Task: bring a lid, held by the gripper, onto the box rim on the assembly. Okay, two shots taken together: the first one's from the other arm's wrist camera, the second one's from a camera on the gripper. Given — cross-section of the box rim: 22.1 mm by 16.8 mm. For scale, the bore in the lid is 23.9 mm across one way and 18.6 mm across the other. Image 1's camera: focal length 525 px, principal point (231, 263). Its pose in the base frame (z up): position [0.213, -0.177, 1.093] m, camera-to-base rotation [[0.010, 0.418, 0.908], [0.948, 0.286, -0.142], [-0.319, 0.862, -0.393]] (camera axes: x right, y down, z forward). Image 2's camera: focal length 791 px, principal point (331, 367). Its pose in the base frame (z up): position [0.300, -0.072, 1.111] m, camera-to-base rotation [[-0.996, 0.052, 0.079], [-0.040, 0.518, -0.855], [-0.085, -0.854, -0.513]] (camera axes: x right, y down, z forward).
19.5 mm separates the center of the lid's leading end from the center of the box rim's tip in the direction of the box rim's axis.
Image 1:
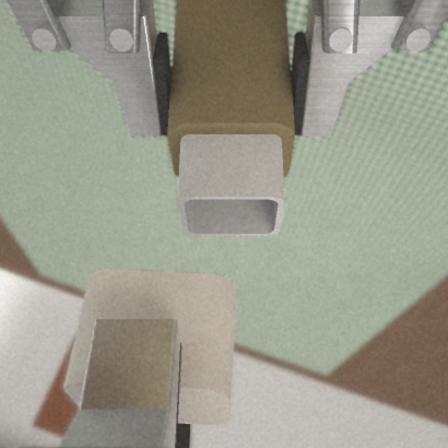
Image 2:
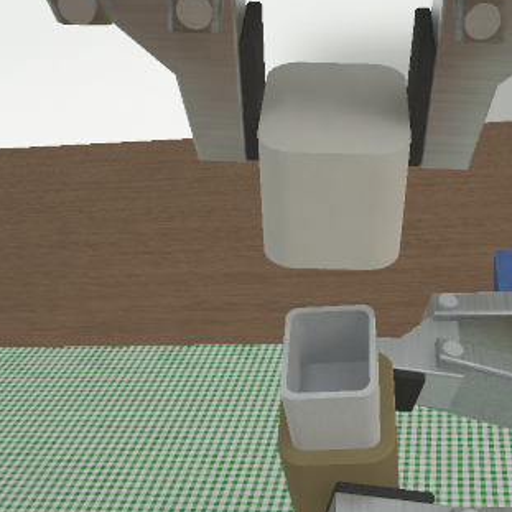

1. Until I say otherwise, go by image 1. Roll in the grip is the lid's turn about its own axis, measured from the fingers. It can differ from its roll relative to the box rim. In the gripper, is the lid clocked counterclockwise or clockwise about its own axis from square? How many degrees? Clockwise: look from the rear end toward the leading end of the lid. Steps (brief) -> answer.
Across its leading end, its midline runs from (96, 294) to (236, 301)
Square in the fingers, that would run from (96, 294) to (236, 301)
So it's rolled about 0°
Answer: 0°
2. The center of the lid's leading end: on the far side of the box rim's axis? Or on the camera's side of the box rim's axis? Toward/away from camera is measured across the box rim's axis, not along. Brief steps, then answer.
Image 1: leading end at (166, 298), box rim at (231, 217)
Image 2: leading end at (332, 218), box rim at (328, 349)
Let g be the gap along the axis, d the offset away from image 1's camera, and s the offset to the right in image 1
s ≈ -12.9 mm
In image 1 it looks 15.8 mm out along the axis: 0.87 g + 0.5 d + 0.03 s = 15.8
In image 2 it looks 3.9 mm across the axis (right is positive): -0.98 d - 0.2 s = 3.9
Solving: g = 19.4 mm, d = -1.3 mm
Answer: Camera's side
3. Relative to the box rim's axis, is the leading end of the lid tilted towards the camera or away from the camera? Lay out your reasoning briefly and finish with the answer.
Leading end at (166, 298)
10 mm back along its center line: (159, 345)
If it were straight, that would be at (163, 347)
The difference has a component of 1.6 px towards the camera
At about 1.49 px/mm, that's 1.6 / 1.49 = 1.1 mm
Its rear end leans asin(1.1 / 10) = 6° that way, so its leading end points away from the camera
Answer: Away
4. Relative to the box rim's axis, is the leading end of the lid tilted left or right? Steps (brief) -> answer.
Leading end at (166, 298)
10 mm back along its center line: (159, 345)
If it were straight, that would be at (163, 347)
The difference has a component of 3.4 px left
At about 5.36 px/mm, that's 3.4 / 5.36 = 0.6 mm
Its rear end leans asin(0.6 / 10) = 3° that way, so its leading end points right
Answer: Right
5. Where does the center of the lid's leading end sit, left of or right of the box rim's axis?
Left
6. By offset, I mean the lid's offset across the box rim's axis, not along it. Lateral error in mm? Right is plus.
-12.9 mm
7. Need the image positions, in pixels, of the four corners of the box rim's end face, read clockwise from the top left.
(176, 196), (286, 196), (279, 235), (183, 235)
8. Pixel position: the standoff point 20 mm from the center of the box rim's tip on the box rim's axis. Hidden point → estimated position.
(231, 304)
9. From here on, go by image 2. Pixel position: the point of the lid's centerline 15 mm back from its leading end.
(334, 141)
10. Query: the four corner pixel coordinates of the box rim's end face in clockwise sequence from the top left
(286, 308), (374, 304), (376, 395), (279, 399)
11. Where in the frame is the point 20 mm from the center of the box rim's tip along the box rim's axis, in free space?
(316, 268)
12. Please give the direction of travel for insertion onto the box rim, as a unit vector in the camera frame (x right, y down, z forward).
[0.09, 0.64, 0.76]
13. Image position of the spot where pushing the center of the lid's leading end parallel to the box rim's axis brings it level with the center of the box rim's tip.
(342, 299)
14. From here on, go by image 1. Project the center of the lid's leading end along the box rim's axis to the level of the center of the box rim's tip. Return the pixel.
(170, 212)
